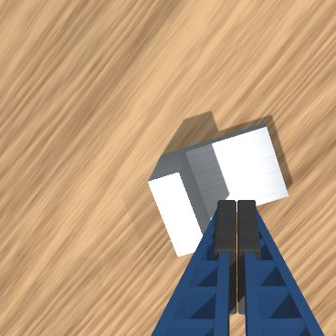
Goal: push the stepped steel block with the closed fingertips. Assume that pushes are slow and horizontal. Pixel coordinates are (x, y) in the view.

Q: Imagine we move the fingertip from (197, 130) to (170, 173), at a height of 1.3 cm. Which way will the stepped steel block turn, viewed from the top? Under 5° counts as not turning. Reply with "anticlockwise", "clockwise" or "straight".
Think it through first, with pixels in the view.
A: In the view, it goes mostly down.
The center of mass is at (205, 187).
The push's line passes left of the center of mass.
Pushing down, left of the center of mass, turns it counterclockwise.
Answer: anticlockwise
